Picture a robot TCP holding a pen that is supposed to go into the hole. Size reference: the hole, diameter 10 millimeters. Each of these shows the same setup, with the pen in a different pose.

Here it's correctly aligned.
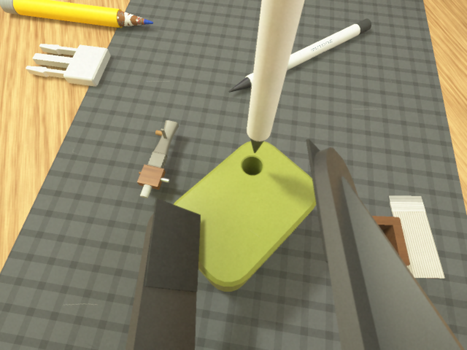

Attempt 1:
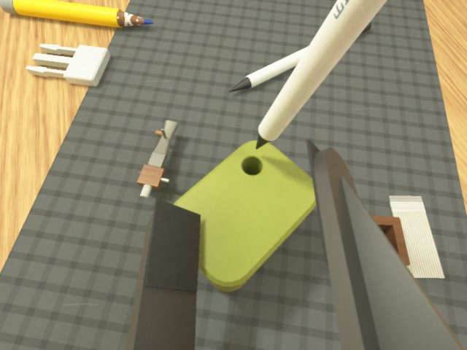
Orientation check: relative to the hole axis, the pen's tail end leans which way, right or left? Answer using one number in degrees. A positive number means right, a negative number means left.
13
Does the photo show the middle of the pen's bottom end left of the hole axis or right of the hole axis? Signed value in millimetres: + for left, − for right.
-0.4

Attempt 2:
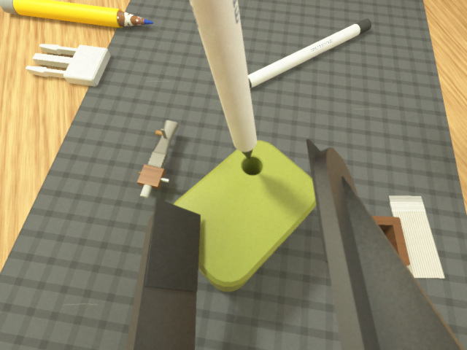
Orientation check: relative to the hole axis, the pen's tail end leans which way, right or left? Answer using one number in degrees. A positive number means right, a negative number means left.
-8
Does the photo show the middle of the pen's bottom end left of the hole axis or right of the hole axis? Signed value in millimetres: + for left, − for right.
2.0
